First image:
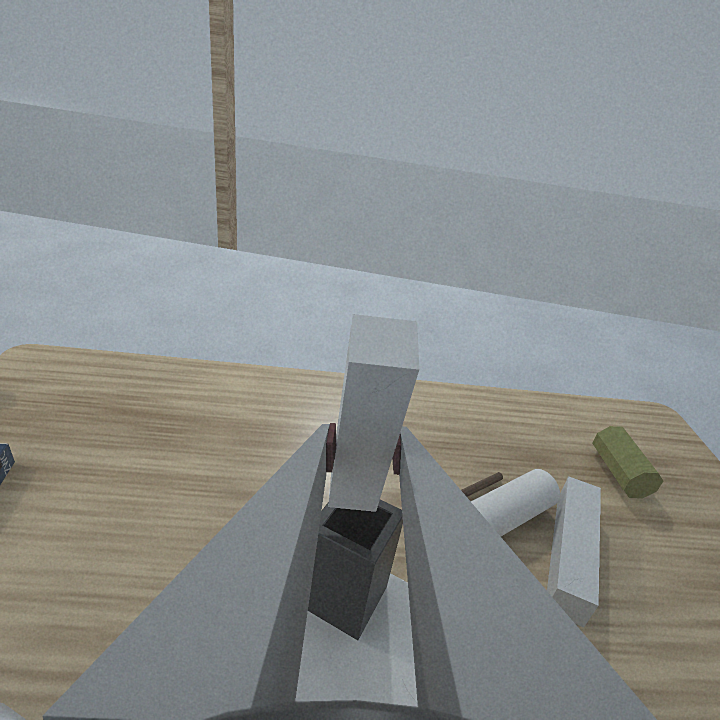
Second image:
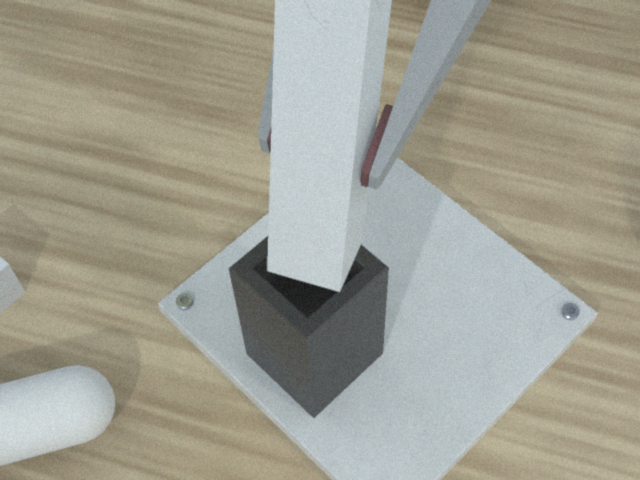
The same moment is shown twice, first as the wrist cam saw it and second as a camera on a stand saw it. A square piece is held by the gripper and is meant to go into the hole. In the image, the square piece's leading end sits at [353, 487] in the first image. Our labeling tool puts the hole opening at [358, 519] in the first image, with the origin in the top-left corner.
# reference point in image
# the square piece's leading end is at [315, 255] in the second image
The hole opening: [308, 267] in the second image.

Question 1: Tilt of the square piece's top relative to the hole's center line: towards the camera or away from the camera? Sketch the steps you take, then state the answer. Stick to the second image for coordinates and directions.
Tip at [315, 255]
50 mm back along its center line: [330, 63]
If it were straight, that would be at [307, 110]
The difference has a component of 51.3 px away from the camera
At about 4.36 px/mm, that's 51.3 / 4.36 = 11.8 mm
Its top leans asin(11.8 / 50) = 14° that way, so its tip points towards the camera
Answer: Away

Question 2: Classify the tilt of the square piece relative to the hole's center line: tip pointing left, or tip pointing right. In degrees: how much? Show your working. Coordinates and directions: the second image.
Tip at [315, 255]
50 mm back along its center line: [330, 63]
If it were straight, that would be at [307, 110]
The difference has a component of 26.8 px right
At about 5.62 px/mm, that's 26.8 / 5.62 = 4.8 mm
Its top leans asin(4.8 / 50) = 6° that way, so its tip points left
Answer: Left, 6°

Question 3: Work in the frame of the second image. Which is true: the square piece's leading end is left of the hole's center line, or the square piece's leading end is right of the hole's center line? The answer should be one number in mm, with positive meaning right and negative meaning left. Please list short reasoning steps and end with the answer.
Tip at [315, 255], hole at [308, 267]
Gap along the axis ≈ 12.1 mm
Pushed straight in, it lands at [317, 282]
Its miss has a component of 7.8 px right
Scale that way ≈ 4.38 px/mm
Offset = 7.8 / 4.38 = 1.8 mm
Answer: 1.8

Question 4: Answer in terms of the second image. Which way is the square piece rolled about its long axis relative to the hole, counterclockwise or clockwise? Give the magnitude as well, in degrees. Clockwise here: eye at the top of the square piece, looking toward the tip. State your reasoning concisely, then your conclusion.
Across its tip, its midline runs from [280, 245] to [351, 265]
Matched to the hole, that would run from [289, 235] to [342, 276]
So it's rolled about 27° counterclockwise
Answer: Counterclockwise, 27°

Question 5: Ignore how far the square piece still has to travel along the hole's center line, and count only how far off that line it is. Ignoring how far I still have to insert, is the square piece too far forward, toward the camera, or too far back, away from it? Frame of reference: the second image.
It's too far forward.

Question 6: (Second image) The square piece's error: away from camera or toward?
Toward the camera.
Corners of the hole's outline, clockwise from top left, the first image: [348, 492], [391, 513], [369, 549], [323, 525]
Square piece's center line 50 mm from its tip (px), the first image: [372, 398]
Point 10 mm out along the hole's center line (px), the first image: [361, 499]
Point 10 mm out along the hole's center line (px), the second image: [306, 244]
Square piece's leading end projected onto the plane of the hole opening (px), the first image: [349, 511]

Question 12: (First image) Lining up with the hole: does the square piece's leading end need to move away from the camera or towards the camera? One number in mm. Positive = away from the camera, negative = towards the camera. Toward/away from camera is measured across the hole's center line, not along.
-2.9

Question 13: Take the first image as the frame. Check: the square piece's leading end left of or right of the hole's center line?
Left

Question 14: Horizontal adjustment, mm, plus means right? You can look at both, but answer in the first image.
3.6 mm

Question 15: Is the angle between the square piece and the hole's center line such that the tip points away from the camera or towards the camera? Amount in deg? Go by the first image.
Away, 15°

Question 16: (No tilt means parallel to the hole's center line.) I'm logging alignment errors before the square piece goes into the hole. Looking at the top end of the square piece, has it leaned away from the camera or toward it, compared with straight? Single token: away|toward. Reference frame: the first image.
toward
